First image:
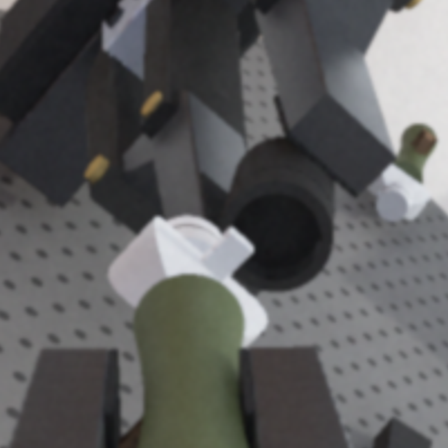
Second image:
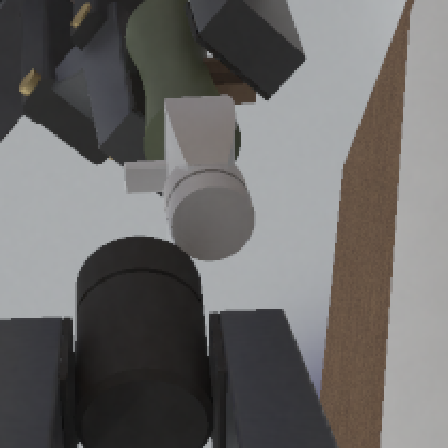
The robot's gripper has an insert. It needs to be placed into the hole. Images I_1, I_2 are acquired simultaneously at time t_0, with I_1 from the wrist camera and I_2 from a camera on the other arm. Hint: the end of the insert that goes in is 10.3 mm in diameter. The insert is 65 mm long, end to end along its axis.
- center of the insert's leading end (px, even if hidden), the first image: (187, 253)
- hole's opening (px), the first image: (275, 237)
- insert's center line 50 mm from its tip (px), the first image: (192, 439)
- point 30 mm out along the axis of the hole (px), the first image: (262, 321)
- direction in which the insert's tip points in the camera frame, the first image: [-0.03, -0.51, 0.86]
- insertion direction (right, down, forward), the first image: [0.09, -0.47, 0.88]
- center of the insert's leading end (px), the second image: (212, 224)
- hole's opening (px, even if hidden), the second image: (138, 288)
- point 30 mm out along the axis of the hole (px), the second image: (132, 156)
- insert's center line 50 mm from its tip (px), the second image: (174, 69)
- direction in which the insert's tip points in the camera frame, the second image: [0.07, 0.59, -0.80]
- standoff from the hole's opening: 2.2 mm
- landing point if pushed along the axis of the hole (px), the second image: (213, 235)
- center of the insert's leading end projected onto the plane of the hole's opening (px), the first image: (189, 247)
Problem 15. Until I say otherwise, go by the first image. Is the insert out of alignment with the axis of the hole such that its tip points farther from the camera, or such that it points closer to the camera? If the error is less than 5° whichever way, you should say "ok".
ok
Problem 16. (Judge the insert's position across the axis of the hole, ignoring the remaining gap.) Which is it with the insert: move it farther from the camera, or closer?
Move it closer to the camera, 4.2 mm.
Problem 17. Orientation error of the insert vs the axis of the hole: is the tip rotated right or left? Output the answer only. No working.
left
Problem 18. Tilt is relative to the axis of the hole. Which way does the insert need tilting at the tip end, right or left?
Right
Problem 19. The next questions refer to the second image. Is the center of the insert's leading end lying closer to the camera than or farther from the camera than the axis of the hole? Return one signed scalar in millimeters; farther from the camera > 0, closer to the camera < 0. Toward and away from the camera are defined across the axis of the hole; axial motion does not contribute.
-6.7
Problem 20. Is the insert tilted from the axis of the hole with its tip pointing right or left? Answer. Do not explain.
right
